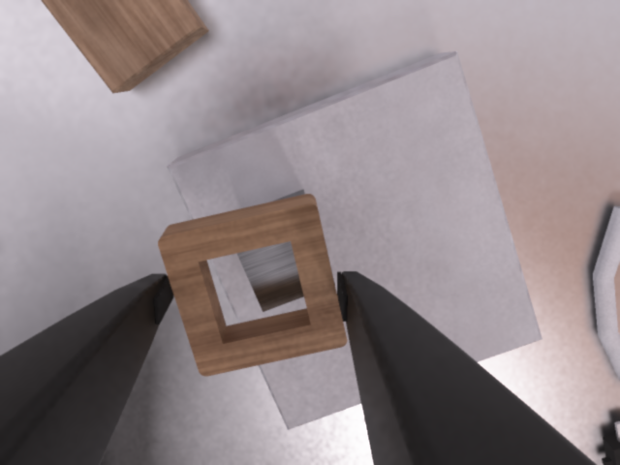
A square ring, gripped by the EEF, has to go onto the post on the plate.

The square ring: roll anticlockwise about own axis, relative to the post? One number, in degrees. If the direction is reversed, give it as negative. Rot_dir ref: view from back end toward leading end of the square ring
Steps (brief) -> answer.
Across its leading end, its midline runs from (185, 294) to (329, 262)
Matched to the post, that would run from (189, 304) to (326, 252)
So it's rolled about 8° clockwise
=> -8
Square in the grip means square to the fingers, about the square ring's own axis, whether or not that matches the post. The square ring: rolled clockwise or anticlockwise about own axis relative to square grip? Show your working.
Across its leading end, its midline runs from (185, 294) to (329, 262)
Square in the fingers, that would run from (182, 279) to (331, 277)
So it's rolled about 12° anticlockwise
=> anticlockwise
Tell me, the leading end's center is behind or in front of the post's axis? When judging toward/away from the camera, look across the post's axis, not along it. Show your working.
Leading end at (257, 278), post at (284, 264)
Gap along the axis ≈ 8.7 mm
Pushed straight on, it lands at (258, 266)
Its miss has a component of 3.8 px away from the viewer
Scale that way ≈ 3.76 px/mm
Offset = 3.8 / 3.76 = 1.0 mm
=> behind
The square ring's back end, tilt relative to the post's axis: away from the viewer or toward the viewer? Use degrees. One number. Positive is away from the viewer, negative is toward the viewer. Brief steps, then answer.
If it were straight, the square ring would be seen about 20° from end-on
It's seen about 23° from end-on
Its back end leans 23 - 20 = 3° away from the viewer, so its leading end points toward the viewer
=> 3
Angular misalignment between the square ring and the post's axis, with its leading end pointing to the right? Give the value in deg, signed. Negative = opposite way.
0
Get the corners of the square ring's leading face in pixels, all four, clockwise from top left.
(163, 225), (314, 191), (344, 327), (205, 358)
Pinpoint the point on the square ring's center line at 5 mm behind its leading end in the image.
(256, 286)
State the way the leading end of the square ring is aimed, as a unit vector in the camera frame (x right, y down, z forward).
[-0.04, -0.31, 0.95]
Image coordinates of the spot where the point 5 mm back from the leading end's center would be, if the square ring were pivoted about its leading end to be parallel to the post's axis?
(256, 286)
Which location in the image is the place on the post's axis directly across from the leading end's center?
(284, 276)
